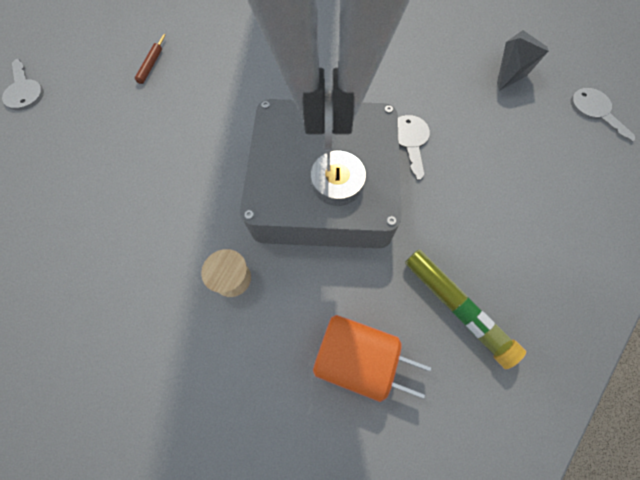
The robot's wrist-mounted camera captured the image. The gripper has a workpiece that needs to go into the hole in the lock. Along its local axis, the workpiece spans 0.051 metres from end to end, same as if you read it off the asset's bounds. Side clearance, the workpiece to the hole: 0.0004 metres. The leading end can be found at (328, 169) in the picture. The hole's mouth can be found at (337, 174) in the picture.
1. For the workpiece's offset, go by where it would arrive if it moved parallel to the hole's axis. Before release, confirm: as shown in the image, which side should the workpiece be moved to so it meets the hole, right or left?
Right
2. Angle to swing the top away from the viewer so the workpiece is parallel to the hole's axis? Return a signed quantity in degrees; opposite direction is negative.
-1
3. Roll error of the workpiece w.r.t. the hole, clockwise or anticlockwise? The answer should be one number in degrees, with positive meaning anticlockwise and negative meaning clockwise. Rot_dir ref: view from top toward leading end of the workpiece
3
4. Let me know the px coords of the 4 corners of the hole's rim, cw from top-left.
(335, 167), (340, 167), (340, 181), (335, 181)
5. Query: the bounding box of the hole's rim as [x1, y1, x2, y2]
[335, 167, 340, 181]
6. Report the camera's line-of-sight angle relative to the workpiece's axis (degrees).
34
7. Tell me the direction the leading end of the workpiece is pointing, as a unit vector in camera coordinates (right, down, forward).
[0.00, 0.39, 0.92]
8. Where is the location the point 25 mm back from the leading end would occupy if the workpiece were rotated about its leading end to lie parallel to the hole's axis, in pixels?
(328, 138)
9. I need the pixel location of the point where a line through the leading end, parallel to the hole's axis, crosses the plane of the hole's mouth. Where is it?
(328, 173)
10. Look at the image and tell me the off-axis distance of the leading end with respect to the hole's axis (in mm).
5.0
